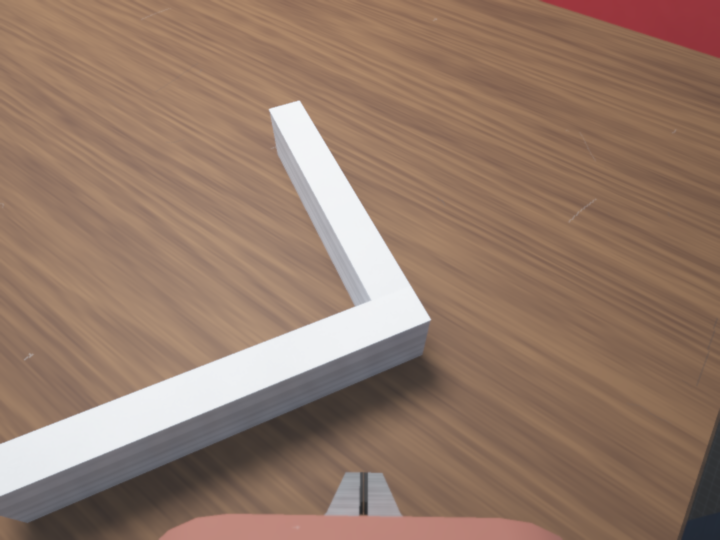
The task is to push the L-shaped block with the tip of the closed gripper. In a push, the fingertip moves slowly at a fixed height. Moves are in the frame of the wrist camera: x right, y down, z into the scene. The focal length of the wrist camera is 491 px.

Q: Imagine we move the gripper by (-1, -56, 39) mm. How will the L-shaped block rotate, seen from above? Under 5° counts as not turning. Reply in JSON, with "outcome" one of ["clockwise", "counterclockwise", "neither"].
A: {"outcome": "counterclockwise"}
